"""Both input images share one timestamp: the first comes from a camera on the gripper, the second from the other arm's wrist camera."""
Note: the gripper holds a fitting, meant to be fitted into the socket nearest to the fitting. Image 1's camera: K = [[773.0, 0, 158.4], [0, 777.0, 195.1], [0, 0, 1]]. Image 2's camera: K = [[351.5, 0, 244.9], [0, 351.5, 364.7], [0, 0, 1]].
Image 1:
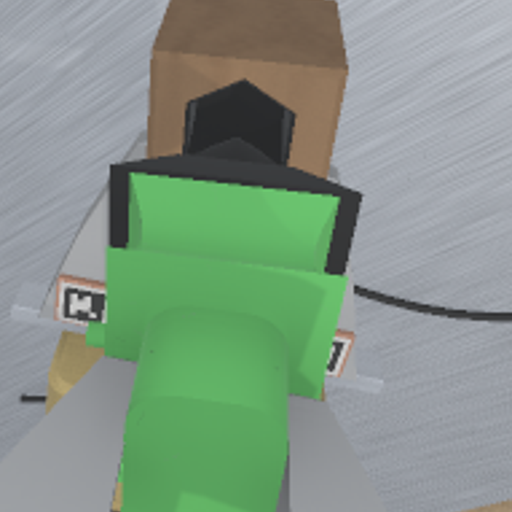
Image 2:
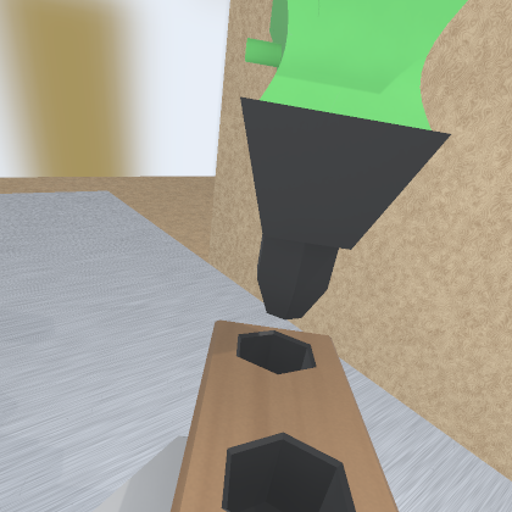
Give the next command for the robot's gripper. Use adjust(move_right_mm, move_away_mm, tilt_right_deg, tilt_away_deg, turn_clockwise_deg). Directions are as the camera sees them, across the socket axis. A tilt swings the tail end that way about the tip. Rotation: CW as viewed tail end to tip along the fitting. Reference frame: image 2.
adjust(0.2, -0.8, 0, 0, 0)
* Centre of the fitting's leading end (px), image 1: [234, 161]
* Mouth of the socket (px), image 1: [237, 136]
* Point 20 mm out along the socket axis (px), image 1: [232, 184]
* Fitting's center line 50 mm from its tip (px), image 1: [216, 327]
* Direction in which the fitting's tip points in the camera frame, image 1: [0.14, -0.54, 0.83]
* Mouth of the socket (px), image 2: [275, 349]
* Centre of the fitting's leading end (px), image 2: [283, 311]
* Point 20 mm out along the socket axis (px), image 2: [289, 287]
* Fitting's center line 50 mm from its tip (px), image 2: [330, 95]
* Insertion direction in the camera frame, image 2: [-0.14, 0.84, 0.53]
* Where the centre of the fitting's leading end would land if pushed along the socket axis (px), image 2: [275, 348]
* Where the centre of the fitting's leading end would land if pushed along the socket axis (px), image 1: [237, 132]
